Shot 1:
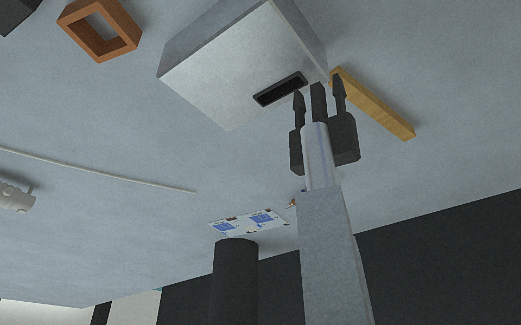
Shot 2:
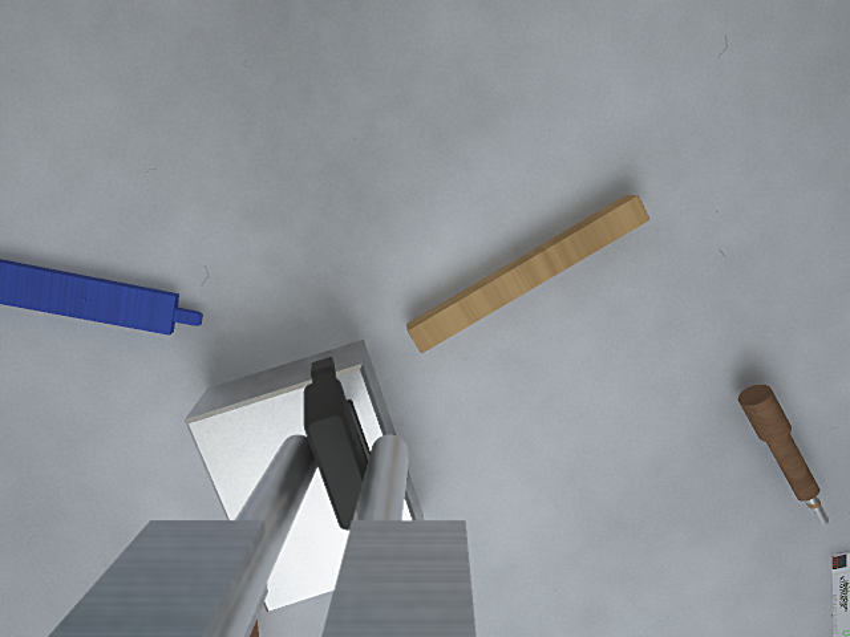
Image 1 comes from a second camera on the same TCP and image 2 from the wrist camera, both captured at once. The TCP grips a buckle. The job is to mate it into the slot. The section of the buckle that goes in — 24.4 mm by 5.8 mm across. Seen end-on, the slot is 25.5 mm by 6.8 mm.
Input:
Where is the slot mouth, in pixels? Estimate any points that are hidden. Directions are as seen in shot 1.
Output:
[279, 91]
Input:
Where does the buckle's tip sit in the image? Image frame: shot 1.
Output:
[317, 85]
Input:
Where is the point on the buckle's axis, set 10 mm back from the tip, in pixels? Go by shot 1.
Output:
[318, 103]
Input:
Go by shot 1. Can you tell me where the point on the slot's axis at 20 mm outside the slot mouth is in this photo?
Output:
[281, 121]
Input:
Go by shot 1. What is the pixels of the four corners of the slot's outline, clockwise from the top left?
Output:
[255, 98], [298, 75], [305, 84], [263, 106]
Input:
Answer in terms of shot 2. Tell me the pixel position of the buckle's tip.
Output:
[333, 395]
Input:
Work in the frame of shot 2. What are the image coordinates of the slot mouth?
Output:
[351, 448]
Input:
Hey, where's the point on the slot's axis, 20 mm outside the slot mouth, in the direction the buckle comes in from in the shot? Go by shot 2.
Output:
[348, 482]
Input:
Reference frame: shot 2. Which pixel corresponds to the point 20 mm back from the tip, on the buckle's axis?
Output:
[337, 428]
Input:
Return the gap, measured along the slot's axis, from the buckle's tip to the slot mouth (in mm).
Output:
7.0
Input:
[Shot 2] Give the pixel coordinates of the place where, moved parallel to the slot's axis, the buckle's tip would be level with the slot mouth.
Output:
[335, 386]
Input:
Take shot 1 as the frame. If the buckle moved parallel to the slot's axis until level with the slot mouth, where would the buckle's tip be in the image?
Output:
[316, 75]
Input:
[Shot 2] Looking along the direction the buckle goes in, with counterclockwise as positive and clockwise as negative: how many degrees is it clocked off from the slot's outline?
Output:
-2°
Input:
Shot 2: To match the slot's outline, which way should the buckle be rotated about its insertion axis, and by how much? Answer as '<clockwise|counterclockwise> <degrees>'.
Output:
counterclockwise 2
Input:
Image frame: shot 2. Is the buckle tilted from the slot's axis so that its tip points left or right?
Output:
left
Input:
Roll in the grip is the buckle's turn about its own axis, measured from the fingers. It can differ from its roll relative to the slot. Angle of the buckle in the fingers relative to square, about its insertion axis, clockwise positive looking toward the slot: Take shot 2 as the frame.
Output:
-14°
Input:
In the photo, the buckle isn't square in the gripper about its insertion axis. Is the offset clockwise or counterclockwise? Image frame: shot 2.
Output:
Counterclockwise
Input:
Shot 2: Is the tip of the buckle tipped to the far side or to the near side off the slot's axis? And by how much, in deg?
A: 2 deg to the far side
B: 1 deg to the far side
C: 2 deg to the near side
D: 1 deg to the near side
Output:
C
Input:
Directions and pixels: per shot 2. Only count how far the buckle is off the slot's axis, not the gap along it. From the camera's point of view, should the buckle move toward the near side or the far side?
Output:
Toward the far side.
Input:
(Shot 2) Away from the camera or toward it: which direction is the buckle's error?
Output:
Toward the camera.
